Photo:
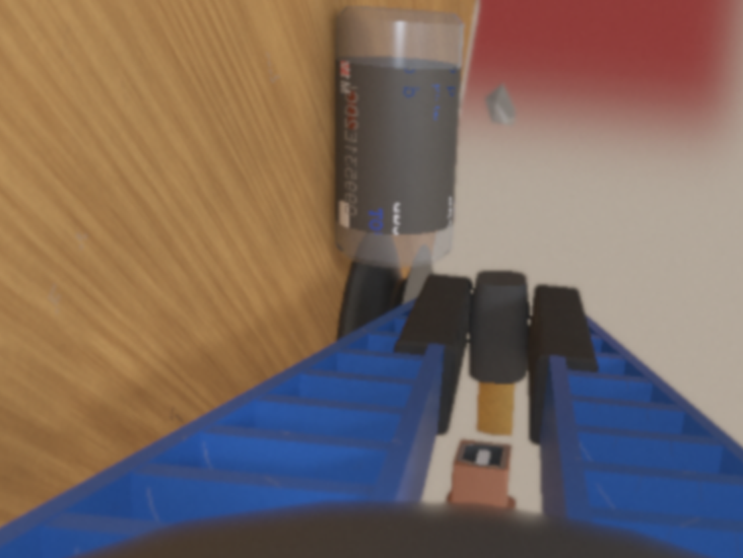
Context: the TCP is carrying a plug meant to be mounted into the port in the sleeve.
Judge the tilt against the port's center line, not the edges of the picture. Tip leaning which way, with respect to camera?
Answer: Away from the camera.
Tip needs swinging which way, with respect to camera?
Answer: Toward the camera.
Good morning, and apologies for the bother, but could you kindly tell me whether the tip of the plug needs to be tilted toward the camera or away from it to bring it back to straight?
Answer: Toward
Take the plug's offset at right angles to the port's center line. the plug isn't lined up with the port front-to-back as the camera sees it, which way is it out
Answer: back, away from the camera
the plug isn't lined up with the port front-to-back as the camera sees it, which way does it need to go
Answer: forward, toward the camera
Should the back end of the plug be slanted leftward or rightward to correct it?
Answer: It should be slanted rightward.
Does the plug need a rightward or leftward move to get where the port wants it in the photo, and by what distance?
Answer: Leftward, 2 mm
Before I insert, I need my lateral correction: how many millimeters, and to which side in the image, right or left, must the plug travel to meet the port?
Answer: 2 mm, left
